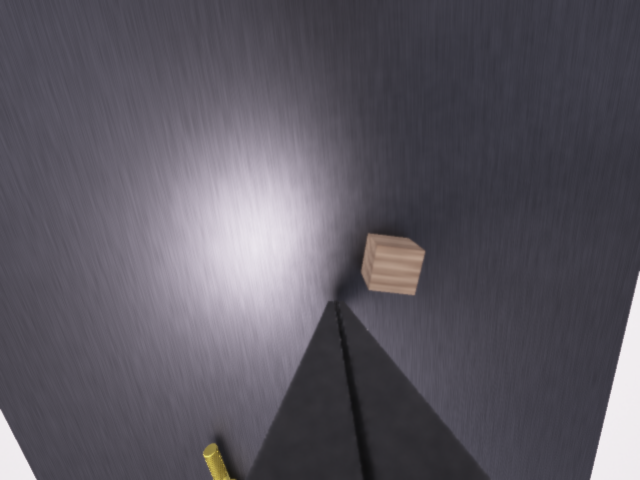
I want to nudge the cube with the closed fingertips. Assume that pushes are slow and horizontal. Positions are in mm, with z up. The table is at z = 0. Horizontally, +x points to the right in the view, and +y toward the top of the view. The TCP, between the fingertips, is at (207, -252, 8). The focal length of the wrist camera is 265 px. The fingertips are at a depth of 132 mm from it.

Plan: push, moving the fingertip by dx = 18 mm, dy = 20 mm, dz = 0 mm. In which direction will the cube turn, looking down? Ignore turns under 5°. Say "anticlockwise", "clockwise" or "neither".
clockwise

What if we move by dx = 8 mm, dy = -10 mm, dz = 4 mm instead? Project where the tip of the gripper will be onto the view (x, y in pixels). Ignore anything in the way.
(352, 333)
